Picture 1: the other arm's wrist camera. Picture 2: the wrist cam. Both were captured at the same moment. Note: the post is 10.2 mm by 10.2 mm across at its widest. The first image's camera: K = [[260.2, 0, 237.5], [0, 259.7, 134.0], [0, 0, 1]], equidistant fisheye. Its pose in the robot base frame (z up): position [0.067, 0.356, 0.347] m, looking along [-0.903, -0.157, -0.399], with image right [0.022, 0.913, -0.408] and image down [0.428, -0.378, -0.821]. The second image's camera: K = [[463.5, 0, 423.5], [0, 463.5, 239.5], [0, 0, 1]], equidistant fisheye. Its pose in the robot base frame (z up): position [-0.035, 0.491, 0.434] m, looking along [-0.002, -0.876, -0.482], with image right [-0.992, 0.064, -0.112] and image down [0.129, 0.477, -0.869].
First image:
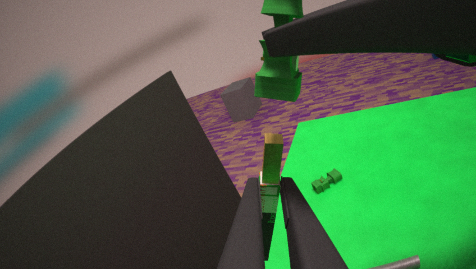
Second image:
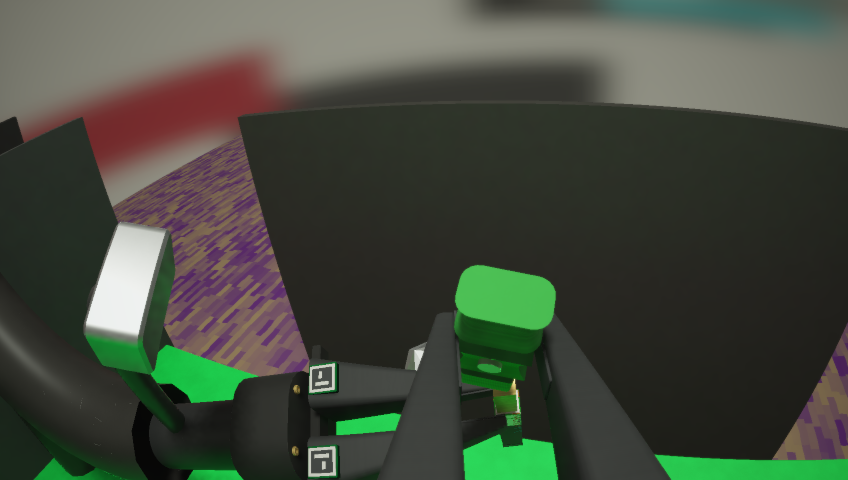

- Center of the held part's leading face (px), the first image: (278, 94)
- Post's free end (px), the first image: (273, 138)
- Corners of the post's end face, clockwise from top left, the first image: (264, 133), (282, 133), (283, 144), (264, 143)
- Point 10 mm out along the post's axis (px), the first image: (275, 122)
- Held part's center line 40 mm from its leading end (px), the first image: (283, 12)
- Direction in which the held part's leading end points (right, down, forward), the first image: [-0.03, 0.92, 0.40]
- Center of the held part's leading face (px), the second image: (489, 364)
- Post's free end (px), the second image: (503, 385)
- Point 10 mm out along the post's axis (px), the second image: (502, 378)
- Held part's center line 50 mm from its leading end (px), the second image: (503, 306)
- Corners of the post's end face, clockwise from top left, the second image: (491, 375), (514, 373), (516, 394), (493, 397)
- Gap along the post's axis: 0.0285 m
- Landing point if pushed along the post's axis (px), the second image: (494, 385)
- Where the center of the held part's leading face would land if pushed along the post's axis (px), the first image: (274, 142)

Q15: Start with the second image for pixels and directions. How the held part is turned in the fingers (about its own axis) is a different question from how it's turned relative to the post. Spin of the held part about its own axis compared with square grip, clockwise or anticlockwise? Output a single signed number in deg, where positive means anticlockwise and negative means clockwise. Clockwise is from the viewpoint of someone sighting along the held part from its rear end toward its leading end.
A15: -15.7

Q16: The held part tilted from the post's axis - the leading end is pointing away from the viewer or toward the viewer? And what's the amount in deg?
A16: Away, 1.9 degrees

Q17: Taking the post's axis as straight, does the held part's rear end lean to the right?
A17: Yes

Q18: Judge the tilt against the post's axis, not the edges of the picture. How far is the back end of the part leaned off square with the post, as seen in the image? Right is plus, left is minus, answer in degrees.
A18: 9.3°

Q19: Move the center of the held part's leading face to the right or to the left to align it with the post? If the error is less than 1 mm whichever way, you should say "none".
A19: Right

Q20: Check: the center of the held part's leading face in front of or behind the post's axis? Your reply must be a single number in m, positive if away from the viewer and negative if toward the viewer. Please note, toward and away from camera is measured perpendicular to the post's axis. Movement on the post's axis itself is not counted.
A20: 0.0005

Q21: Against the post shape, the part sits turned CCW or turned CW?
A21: CW
